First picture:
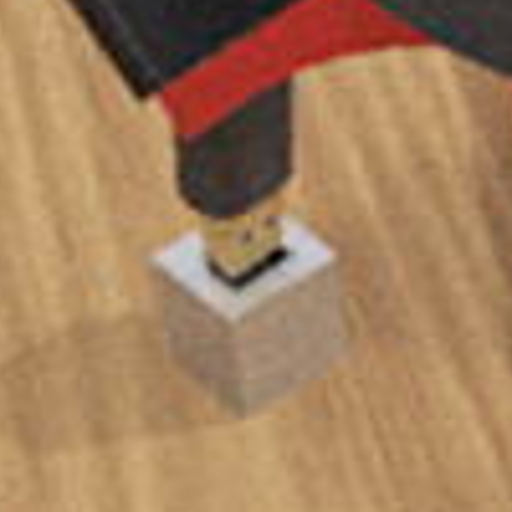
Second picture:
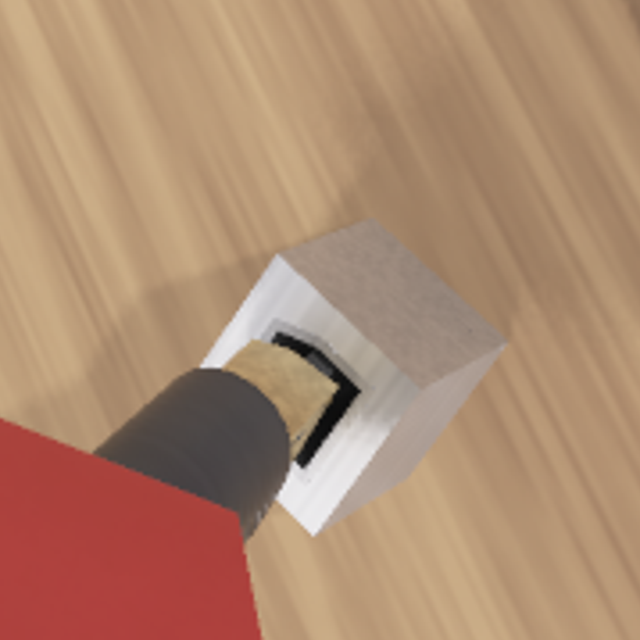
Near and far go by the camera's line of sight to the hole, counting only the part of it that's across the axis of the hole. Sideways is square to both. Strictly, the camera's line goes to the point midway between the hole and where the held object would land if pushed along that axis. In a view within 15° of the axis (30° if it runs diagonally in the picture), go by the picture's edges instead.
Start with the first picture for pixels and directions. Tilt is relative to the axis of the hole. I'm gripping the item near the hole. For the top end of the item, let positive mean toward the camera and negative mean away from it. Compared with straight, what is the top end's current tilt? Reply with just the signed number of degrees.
9
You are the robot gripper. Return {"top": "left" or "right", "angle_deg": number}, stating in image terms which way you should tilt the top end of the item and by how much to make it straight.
{"top": "left", "angle_deg": 4}
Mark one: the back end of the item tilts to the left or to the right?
right
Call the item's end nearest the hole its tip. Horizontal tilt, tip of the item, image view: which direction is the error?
Left
